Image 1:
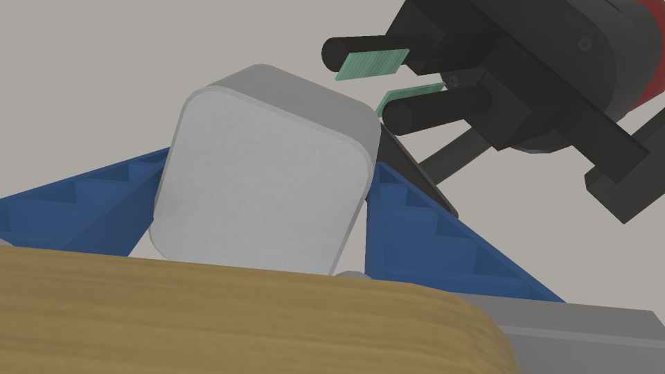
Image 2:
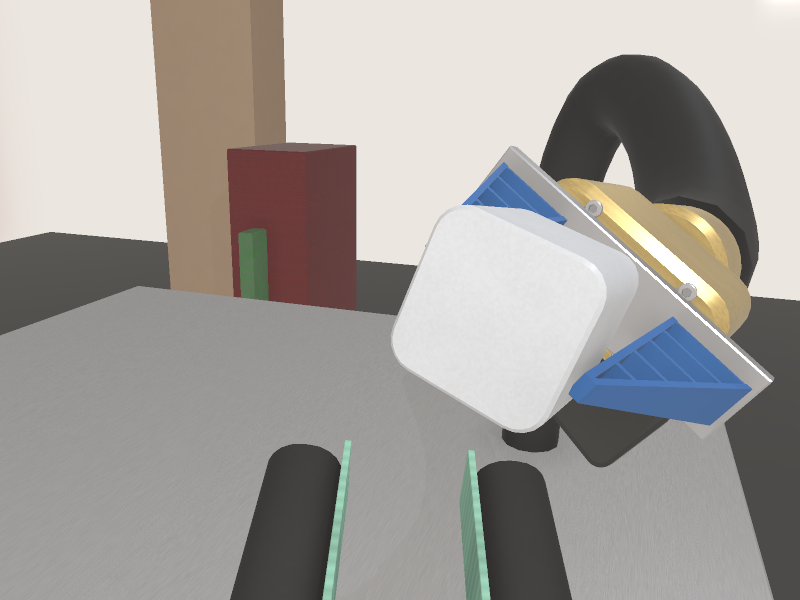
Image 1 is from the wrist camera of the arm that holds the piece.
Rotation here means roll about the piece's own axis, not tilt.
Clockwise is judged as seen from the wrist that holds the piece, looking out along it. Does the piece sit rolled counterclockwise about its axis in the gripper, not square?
no
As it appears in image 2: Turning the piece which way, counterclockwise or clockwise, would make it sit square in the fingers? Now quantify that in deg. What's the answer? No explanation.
clockwise, 17°
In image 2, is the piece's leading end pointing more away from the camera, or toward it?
toward
